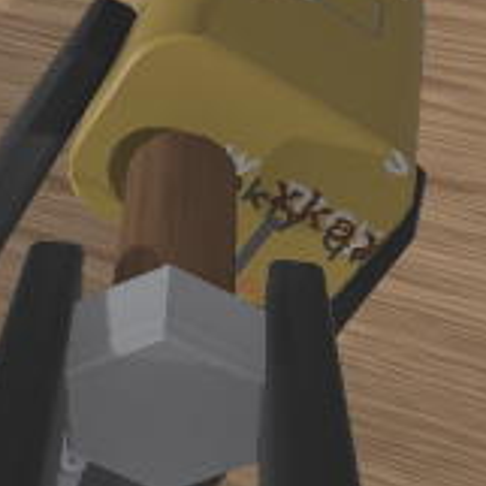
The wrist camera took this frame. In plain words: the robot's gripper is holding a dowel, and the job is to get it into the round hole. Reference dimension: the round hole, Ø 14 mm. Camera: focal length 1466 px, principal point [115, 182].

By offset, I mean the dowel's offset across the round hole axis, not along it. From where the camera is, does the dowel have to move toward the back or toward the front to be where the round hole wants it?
back

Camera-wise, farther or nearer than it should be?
Nearer

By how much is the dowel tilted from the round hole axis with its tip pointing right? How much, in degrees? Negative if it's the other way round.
-7

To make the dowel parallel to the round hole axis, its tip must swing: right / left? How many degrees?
7° right
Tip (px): [182, 177]
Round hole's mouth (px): [164, 176]
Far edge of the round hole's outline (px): [151, 220]
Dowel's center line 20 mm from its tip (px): [173, 289]
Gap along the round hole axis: 3 mm
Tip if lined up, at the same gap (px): [160, 191]
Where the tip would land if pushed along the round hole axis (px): [186, 162]
